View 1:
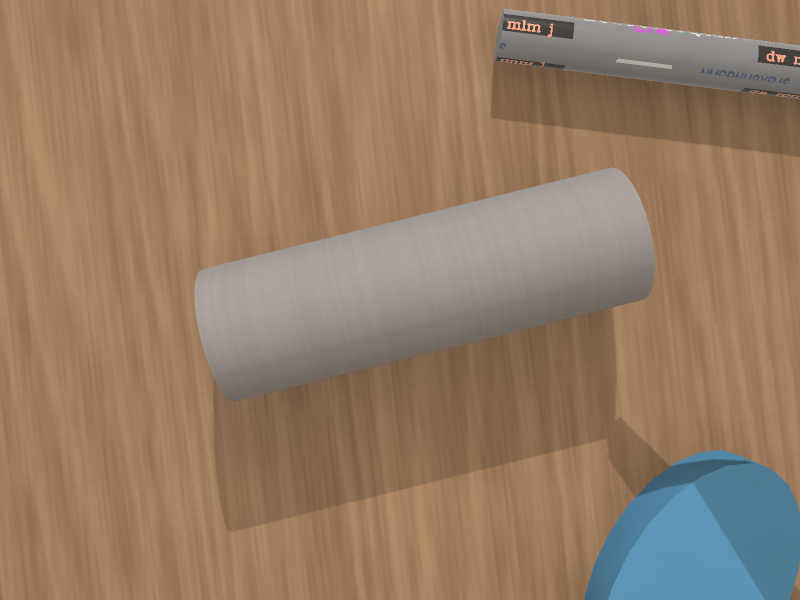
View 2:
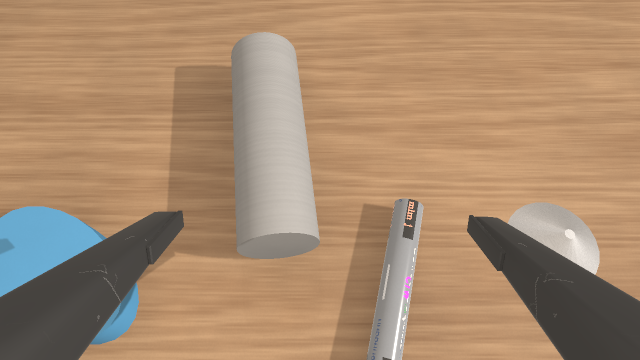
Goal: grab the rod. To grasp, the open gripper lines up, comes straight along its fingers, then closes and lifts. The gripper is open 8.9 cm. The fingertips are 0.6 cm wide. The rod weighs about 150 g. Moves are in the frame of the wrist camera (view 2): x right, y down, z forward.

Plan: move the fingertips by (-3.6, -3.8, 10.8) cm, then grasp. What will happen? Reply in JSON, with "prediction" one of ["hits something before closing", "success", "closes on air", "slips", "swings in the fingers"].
{"prediction": "success"}
